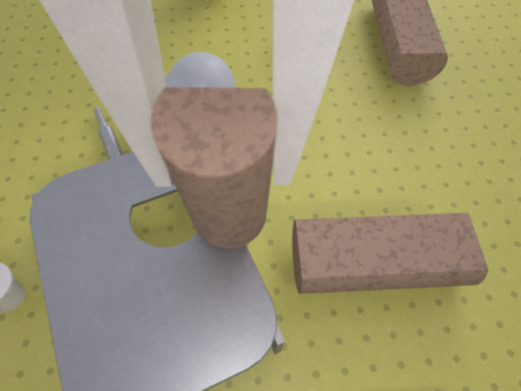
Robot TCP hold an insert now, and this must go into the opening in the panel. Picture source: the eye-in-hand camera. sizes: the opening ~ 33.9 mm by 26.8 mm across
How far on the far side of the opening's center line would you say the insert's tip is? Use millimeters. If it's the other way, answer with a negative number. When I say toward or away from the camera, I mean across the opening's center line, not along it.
-9
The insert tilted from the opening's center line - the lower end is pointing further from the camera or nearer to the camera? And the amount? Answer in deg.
Further, 9°
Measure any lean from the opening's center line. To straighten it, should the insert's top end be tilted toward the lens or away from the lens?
Away from the lens, 9 degrees.
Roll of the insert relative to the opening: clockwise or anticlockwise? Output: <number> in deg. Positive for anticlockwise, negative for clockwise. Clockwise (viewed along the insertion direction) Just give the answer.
-24
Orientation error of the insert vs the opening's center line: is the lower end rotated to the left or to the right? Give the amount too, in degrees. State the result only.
Right, 3°
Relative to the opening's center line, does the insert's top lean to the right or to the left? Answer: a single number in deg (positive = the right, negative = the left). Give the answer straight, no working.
-3
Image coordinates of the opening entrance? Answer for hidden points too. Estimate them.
(167,212)
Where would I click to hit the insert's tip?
(229,211)
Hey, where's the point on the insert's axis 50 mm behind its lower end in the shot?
(221,164)
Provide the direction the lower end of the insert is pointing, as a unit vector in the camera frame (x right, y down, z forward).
[-0.02, 0.35, 0.93]
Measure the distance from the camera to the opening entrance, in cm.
18.8 cm
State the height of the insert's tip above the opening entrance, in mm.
4 mm
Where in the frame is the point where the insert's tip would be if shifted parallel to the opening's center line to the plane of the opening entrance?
(229,215)
